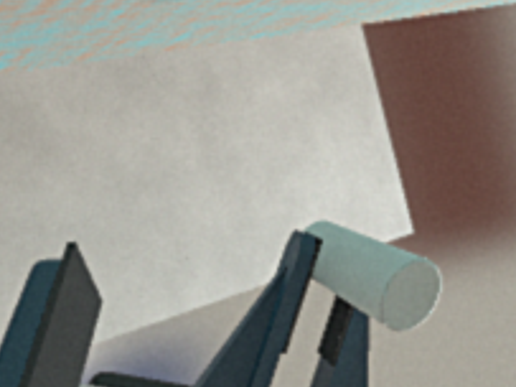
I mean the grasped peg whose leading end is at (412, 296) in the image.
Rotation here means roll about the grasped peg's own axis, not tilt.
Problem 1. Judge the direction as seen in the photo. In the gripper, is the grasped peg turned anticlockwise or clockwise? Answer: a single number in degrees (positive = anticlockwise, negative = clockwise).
-15
